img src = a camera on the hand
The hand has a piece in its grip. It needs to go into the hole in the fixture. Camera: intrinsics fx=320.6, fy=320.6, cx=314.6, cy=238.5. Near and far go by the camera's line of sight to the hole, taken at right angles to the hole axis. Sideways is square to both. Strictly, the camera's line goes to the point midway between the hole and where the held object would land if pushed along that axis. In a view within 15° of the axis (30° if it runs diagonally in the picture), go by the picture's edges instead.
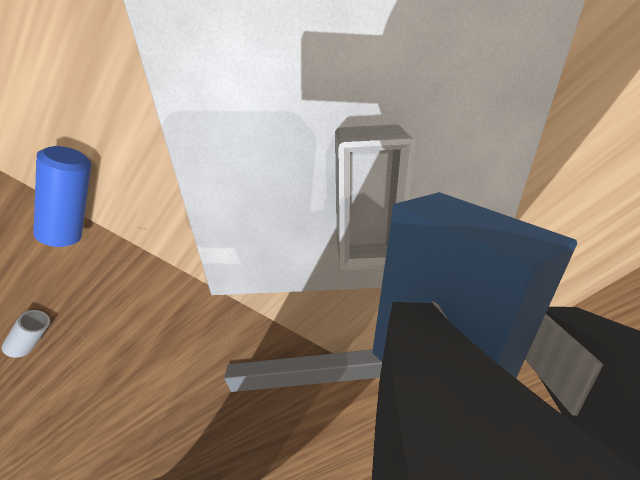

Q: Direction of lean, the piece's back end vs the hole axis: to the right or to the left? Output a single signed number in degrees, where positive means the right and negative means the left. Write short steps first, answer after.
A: Leading end at (401, 277)
20 mm back along its center line: (486, 333)
If it were straight, that would be at (430, 353)
The difference has a component of 63.2 px to the right
At about 6.07 px/mm, that's 63.2 / 6.07 = 10.4 mm
Its back end leans asin(10.4 / 20) = 31° that way, so its leading end points to the left
Answer: 31

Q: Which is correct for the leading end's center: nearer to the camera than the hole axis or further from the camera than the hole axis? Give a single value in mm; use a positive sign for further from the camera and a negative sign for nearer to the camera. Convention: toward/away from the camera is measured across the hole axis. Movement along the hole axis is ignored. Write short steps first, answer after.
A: Leading end at (401, 277), hole at (373, 212)
Gap along the axis ≈ 38.8 mm
Pushed straight in, it lands at (373, 201)
Its miss has a component of 10.5 px nearer to the camera
Scale that way ≈ 2.68 px/mm
Offset = 10.5 / 2.68 = 3.9 mm
Answer: -3.9

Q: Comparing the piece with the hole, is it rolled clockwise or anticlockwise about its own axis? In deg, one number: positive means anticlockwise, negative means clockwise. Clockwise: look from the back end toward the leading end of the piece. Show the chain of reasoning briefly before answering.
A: Across its leading end, its midline runs from (391, 339) to (415, 199)
Matched to the hole, that would run from (396, 336) to (409, 201)
So it's rolled about 6° clockwise
Answer: -6
